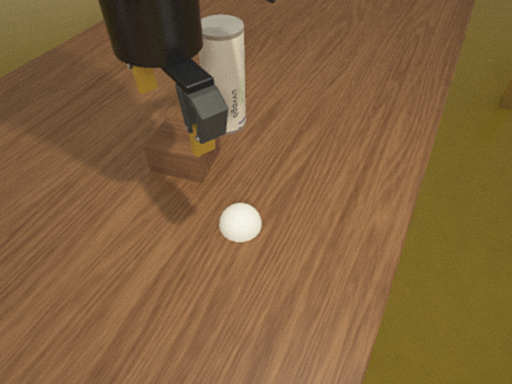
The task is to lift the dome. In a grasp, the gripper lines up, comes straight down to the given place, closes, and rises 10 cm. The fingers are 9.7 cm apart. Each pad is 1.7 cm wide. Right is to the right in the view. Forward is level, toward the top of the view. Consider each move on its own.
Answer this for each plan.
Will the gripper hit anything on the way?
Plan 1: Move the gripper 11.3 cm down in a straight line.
Yes.
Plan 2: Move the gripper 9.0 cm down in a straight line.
Yes.
